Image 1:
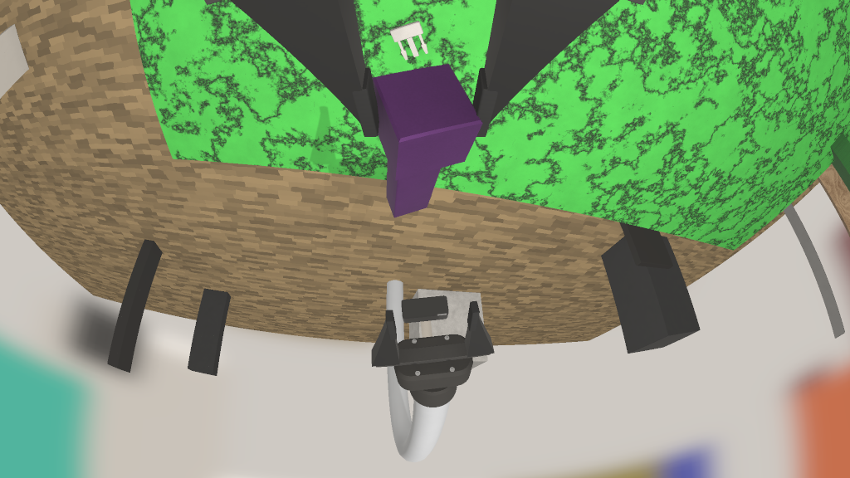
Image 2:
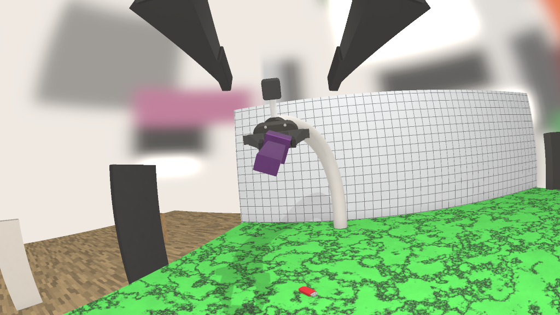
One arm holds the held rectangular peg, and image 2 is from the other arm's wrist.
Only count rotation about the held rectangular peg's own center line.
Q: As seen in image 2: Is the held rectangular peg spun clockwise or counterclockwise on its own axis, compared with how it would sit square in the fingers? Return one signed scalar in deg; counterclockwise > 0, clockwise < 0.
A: -21
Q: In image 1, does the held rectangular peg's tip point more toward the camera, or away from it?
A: Away
